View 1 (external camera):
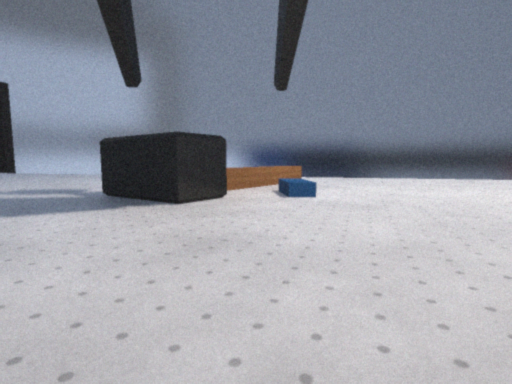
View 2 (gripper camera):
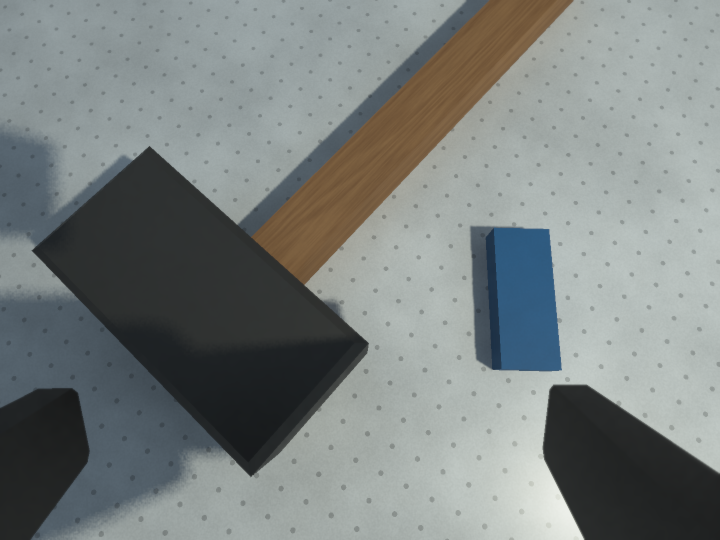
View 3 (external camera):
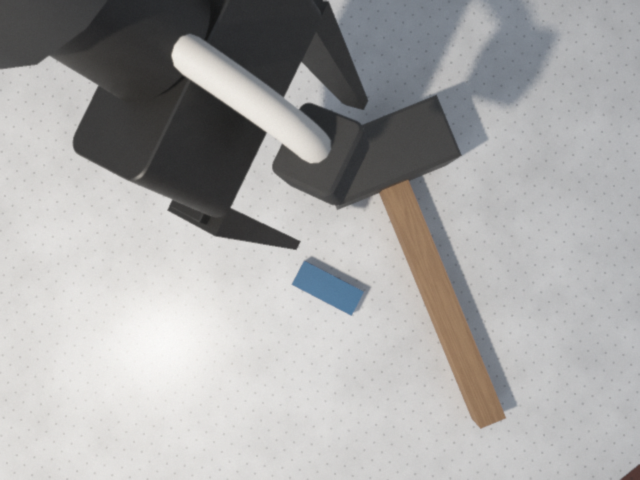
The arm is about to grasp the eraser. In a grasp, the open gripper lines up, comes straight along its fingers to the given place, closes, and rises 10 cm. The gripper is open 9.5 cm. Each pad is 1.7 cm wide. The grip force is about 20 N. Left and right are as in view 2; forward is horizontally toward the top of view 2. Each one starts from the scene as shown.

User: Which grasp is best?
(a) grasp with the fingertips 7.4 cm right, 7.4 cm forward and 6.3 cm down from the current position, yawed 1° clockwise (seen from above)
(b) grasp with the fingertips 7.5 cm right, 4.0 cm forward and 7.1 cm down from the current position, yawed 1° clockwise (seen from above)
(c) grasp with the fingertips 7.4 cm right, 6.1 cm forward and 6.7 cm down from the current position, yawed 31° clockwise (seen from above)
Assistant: (b)

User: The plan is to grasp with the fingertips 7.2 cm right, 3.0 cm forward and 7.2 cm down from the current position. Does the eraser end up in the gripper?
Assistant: Yes

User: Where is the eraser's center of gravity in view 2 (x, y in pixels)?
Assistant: (520, 299)

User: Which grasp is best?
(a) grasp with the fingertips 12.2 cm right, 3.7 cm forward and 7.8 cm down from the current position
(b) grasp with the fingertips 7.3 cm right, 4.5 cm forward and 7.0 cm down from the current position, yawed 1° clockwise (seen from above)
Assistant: (b)

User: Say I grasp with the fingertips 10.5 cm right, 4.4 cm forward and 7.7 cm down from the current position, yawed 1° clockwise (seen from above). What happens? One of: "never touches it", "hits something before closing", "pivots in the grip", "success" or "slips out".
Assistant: success

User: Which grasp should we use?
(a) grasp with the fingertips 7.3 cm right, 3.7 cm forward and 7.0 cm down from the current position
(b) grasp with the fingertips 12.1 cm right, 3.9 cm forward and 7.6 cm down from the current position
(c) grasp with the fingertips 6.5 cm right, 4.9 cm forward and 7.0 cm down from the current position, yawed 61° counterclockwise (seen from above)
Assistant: (a)
